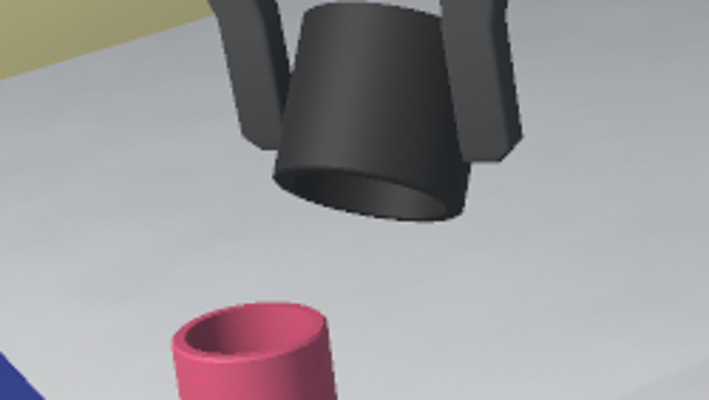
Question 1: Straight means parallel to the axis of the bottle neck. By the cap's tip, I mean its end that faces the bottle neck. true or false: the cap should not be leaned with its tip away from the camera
false

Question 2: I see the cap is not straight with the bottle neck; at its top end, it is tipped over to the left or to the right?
It is tipped to the right.

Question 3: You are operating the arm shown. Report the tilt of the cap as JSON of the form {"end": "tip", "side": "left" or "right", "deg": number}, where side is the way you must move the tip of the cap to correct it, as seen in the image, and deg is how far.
{"end": "tip", "side": "right", "deg": 18}

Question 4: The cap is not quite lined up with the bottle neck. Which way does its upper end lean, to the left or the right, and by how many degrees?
To the right, 18°

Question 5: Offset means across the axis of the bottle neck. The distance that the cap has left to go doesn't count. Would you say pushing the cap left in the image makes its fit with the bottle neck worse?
No

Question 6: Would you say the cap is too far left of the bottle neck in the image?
No

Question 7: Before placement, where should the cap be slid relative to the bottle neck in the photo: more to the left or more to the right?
It should be slid more to the left.

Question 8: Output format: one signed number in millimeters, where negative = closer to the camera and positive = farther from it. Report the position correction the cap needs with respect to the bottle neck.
-23

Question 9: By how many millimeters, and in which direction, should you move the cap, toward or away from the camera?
23 mm toward the camera
